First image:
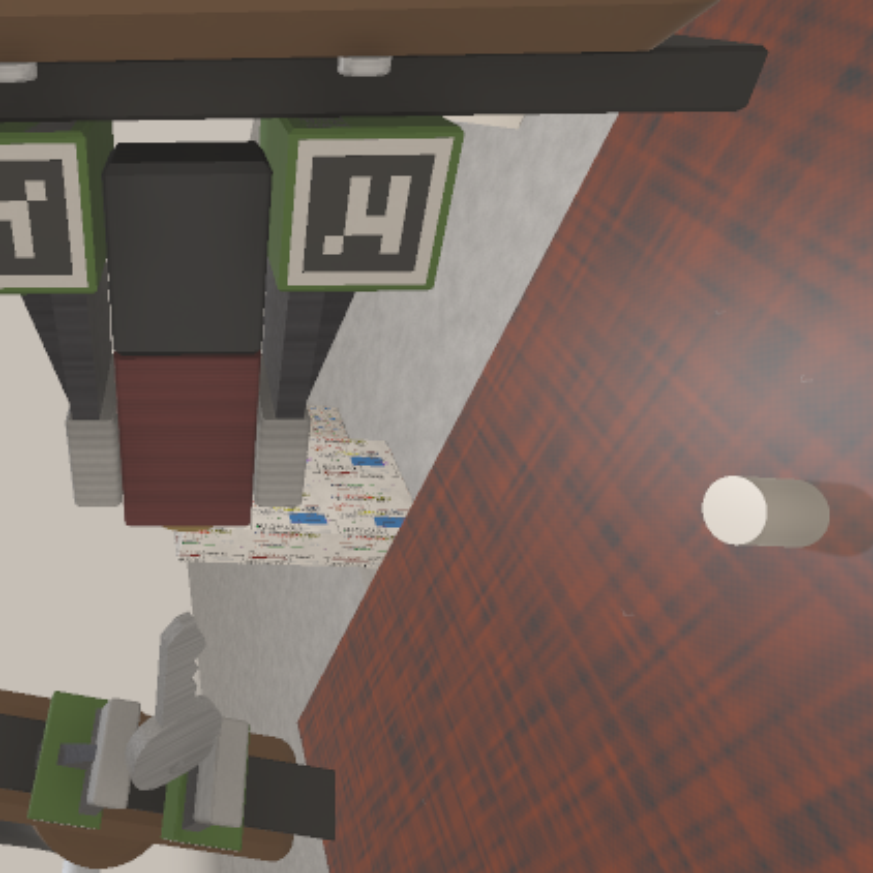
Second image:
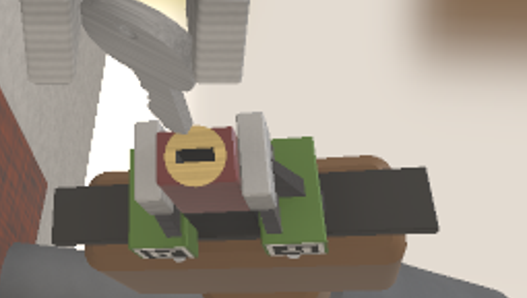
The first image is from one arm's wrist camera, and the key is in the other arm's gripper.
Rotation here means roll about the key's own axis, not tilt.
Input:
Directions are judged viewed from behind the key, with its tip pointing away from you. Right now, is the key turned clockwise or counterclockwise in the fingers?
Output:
Clockwise
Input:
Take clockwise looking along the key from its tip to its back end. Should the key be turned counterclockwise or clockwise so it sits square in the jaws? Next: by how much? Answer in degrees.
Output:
32° clockwise
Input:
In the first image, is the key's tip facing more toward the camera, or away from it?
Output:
Toward
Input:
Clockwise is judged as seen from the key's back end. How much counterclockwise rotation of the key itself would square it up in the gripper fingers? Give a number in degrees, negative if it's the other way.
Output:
32
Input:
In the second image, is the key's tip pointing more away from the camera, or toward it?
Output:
Away
